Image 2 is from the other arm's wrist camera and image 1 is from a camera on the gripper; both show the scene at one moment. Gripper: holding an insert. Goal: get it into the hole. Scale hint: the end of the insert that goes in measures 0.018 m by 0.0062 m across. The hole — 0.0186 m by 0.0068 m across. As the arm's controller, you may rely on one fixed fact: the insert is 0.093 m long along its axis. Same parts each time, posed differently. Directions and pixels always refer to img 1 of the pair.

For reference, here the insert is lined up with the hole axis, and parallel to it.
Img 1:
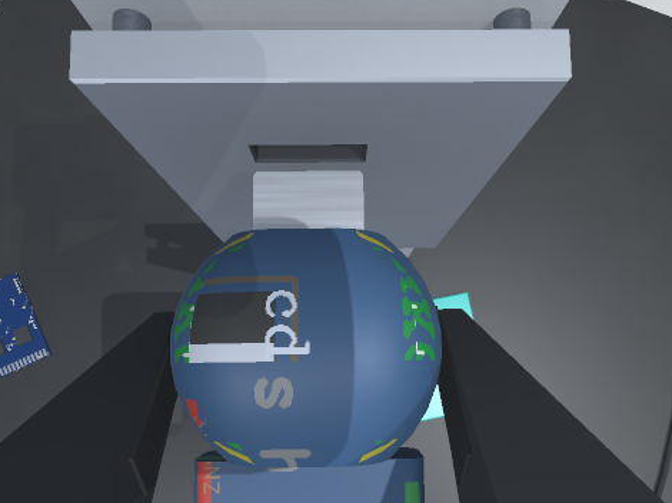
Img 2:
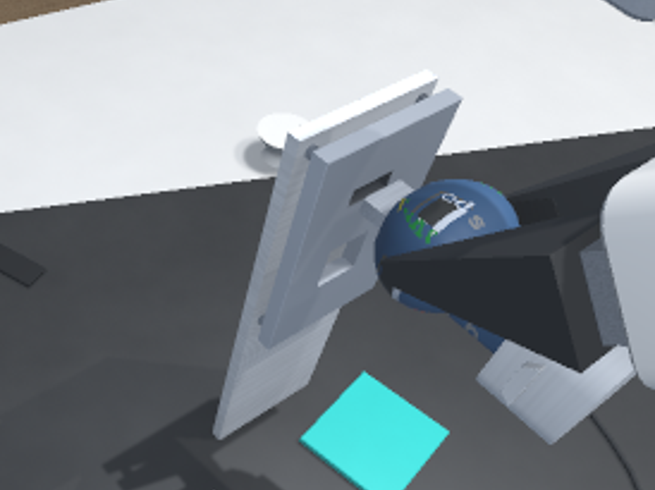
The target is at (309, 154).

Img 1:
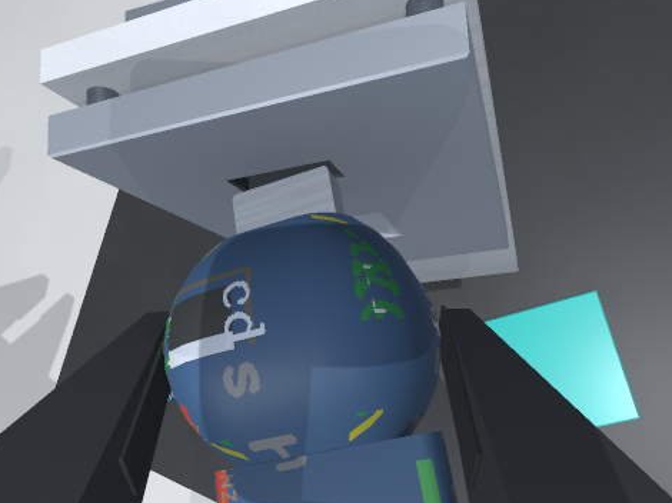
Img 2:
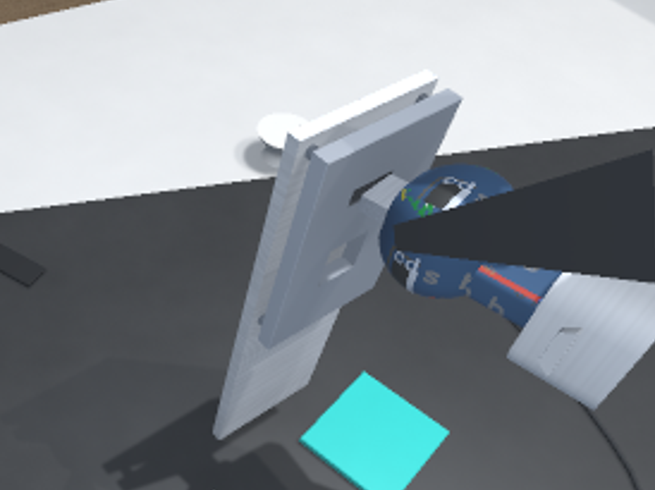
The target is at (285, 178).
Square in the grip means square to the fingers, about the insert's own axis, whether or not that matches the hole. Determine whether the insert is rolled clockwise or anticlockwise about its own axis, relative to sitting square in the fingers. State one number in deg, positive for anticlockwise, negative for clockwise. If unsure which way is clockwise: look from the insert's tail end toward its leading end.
18
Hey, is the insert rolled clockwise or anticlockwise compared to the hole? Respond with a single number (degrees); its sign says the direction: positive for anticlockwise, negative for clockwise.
-2
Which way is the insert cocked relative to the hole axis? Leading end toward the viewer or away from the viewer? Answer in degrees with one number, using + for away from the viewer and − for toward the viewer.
8
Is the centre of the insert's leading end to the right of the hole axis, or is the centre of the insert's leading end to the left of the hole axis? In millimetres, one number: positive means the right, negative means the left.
0
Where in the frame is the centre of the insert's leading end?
(285, 187)

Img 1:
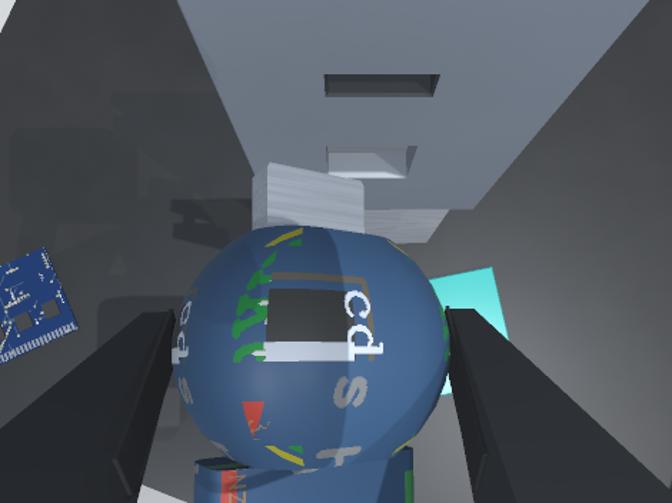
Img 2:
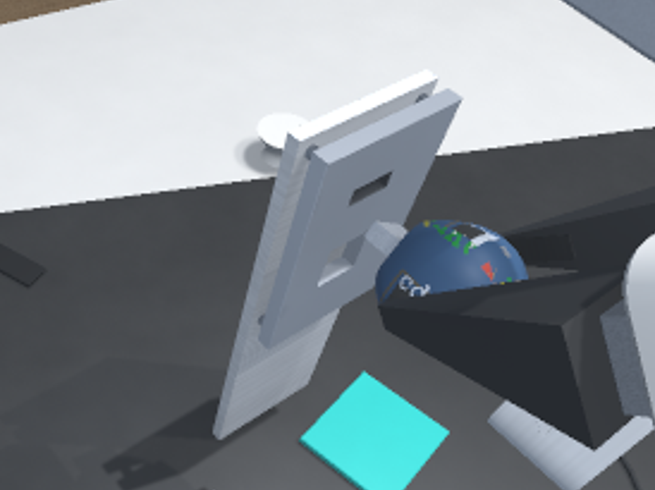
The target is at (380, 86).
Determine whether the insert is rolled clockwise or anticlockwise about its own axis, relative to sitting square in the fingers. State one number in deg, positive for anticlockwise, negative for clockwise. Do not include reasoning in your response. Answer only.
-31
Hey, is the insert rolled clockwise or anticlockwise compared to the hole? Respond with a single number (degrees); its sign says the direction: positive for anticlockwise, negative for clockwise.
-31
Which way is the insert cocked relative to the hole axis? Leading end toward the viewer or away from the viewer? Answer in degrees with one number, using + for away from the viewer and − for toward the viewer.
0
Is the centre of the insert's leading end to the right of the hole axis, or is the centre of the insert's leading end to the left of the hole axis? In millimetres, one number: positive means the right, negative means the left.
-12
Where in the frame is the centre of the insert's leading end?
(309, 177)

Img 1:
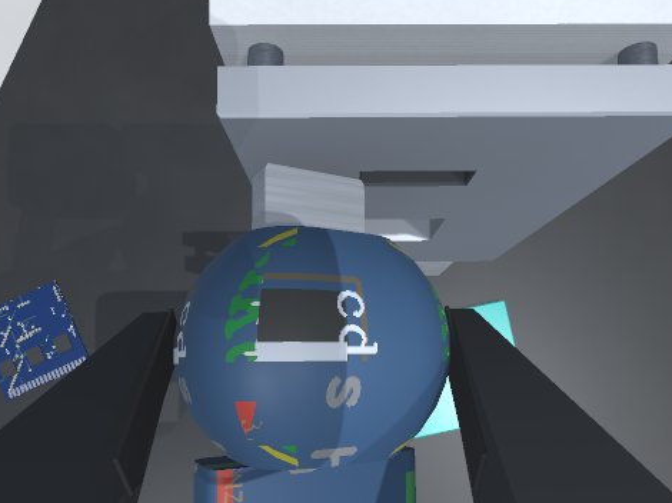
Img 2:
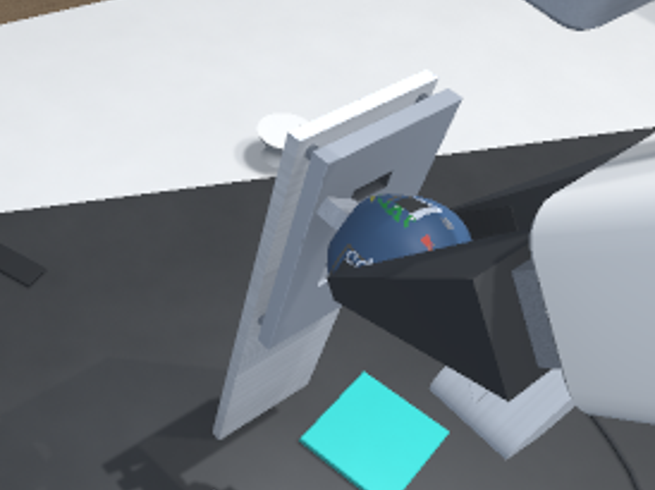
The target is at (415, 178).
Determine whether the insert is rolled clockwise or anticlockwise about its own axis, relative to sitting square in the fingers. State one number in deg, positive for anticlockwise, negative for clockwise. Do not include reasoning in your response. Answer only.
-28
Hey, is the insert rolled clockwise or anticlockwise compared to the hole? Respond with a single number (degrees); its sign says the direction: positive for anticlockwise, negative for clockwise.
-28
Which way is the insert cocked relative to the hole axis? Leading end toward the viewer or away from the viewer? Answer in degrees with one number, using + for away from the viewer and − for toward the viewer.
0
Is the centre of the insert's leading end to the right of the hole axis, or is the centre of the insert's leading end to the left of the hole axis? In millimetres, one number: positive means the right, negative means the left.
-18
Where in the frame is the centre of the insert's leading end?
(309, 177)

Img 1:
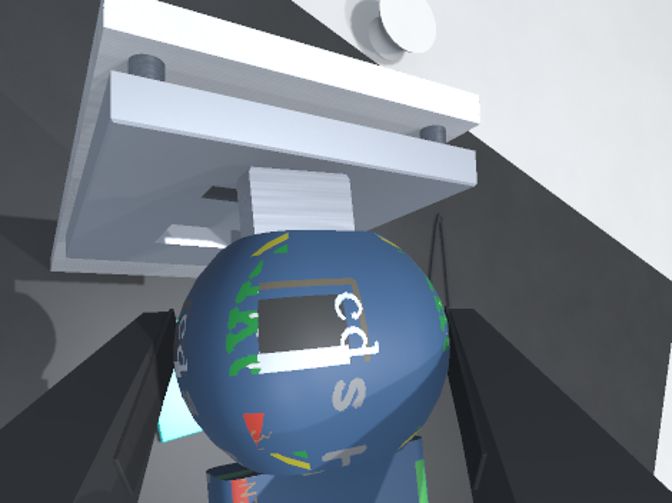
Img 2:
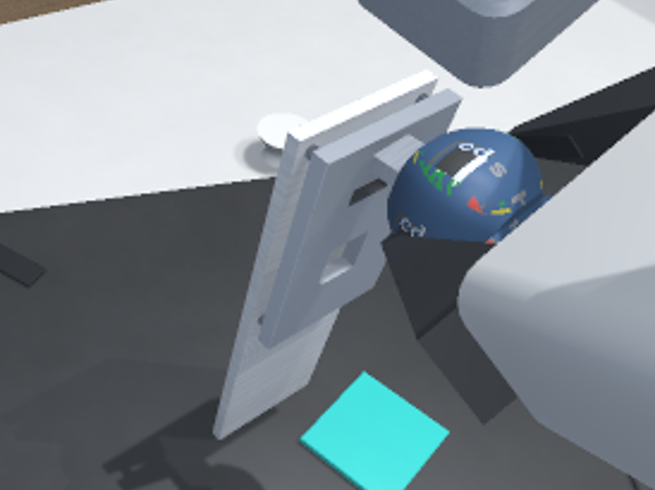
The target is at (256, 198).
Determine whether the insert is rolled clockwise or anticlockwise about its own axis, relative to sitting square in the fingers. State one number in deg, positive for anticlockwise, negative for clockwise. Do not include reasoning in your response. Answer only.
-29
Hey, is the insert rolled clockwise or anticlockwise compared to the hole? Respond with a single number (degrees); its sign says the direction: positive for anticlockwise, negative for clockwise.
1
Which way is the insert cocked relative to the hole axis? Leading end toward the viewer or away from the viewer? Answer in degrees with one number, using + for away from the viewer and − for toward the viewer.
-1
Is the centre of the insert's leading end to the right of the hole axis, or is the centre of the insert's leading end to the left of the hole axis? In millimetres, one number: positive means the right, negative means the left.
7
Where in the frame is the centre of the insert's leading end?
(293, 176)

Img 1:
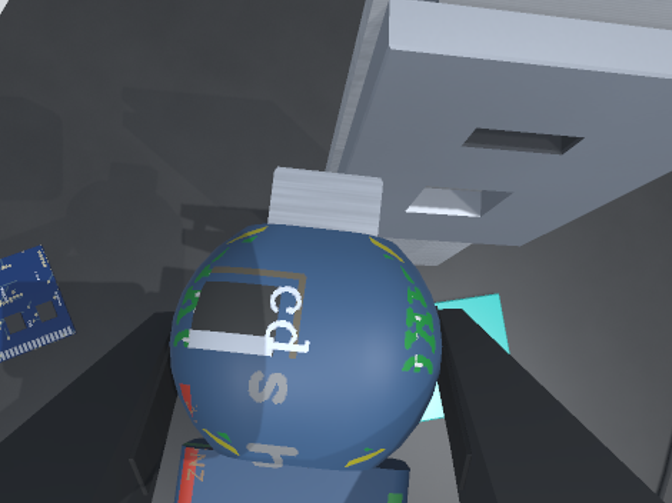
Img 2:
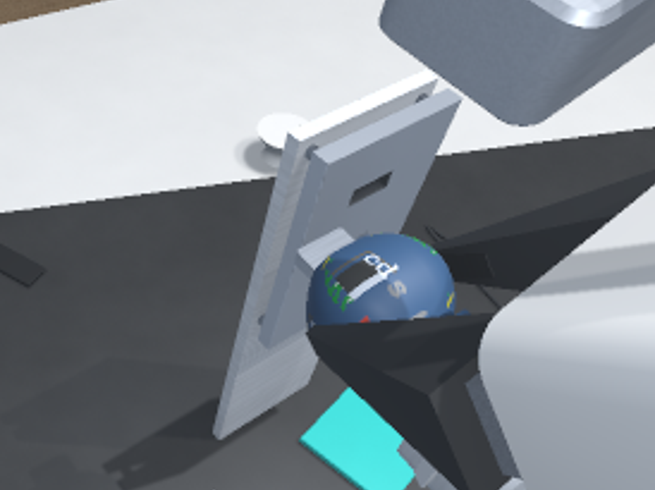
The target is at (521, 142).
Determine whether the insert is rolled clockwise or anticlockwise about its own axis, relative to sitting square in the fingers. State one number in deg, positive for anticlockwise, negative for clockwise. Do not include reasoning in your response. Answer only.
0
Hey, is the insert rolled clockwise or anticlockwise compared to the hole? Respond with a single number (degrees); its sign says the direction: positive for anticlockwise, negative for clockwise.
6
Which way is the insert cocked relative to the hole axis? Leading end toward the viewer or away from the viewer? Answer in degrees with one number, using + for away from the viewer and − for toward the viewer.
1
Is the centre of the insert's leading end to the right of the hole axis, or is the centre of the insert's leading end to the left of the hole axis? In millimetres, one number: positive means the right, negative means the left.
-33
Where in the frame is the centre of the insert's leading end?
(329, 178)
